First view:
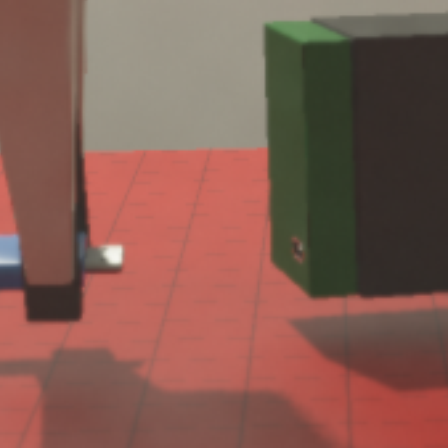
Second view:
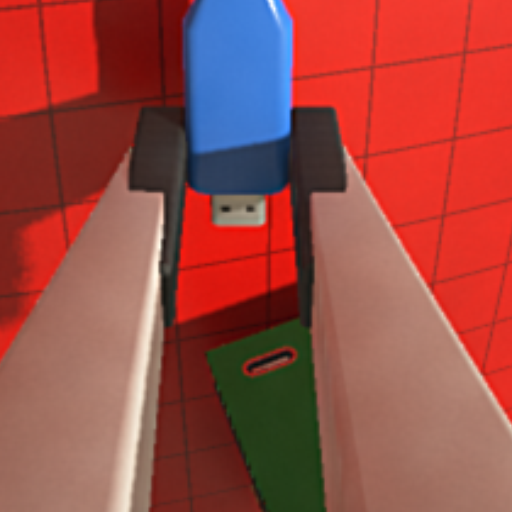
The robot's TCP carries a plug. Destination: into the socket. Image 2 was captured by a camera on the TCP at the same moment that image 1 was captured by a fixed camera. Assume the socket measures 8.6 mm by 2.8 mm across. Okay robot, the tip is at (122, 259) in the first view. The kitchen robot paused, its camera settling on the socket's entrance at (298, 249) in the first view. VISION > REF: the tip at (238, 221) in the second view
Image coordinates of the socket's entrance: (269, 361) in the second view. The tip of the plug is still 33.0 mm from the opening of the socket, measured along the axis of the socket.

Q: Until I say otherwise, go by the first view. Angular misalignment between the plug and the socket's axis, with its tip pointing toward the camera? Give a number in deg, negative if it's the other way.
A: 12

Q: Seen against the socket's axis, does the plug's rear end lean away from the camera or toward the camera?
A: Away

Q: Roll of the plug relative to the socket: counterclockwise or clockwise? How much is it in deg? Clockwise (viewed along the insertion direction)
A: 17° clockwise

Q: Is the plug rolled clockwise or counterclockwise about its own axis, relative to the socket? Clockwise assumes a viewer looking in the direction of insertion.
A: Clockwise

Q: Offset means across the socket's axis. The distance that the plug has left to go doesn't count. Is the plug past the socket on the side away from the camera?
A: Yes

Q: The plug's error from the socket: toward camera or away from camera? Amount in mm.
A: Away from camera, 1.5 mm.
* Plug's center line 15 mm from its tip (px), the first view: (41, 262)
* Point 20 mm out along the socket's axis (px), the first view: (193, 256)
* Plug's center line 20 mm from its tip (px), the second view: (237, 107)
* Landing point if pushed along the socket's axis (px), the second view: (277, 358)
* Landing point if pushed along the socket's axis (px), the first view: (296, 248)

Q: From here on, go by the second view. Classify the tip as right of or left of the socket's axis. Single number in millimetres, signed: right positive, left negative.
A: 1.5

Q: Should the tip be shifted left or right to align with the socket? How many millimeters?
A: 1.5 mm left
